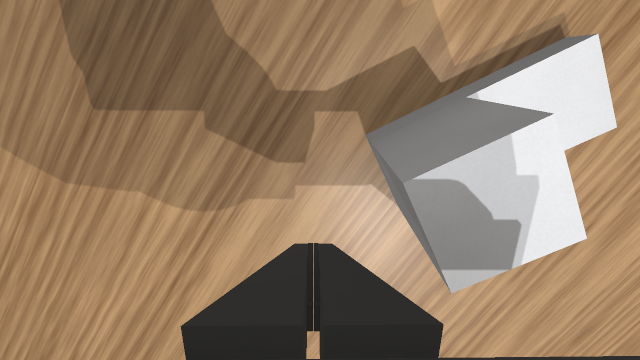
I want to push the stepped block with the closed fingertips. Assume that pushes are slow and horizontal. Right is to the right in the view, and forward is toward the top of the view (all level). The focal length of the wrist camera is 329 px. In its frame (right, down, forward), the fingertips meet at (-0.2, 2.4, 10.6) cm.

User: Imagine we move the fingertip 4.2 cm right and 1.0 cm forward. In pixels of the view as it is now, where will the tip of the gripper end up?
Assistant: (446, 225)

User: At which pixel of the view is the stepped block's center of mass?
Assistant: (471, 157)

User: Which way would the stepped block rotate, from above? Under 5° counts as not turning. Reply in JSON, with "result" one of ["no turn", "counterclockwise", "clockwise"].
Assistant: {"result": "counterclockwise"}

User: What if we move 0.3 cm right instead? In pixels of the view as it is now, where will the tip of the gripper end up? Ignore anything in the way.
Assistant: (321, 253)

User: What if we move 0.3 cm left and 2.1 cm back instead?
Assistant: (305, 307)

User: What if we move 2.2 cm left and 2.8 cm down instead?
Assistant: (257, 218)

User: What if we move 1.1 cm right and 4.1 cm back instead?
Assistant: (343, 352)
